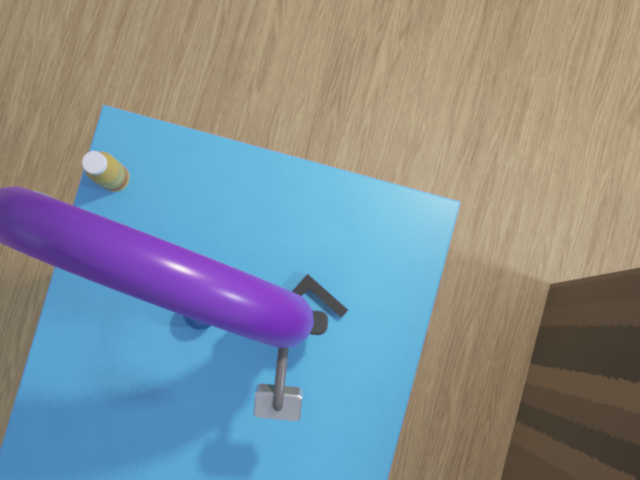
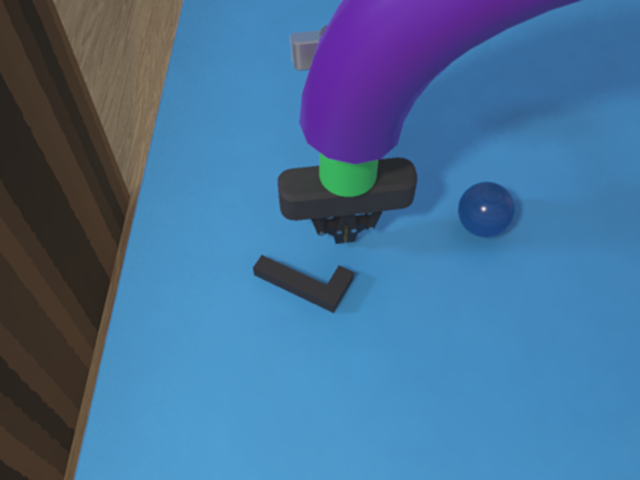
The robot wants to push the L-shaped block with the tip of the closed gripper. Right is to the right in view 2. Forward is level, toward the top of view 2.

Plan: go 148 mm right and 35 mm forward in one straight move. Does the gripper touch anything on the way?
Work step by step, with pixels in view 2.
Path of the gripper's tip: (344, 238) to (503, 206)
Height above the table: 7 mm to 7 mm
After 79 mm, a finger hits the ball at (462, 206).
Answer: Yes
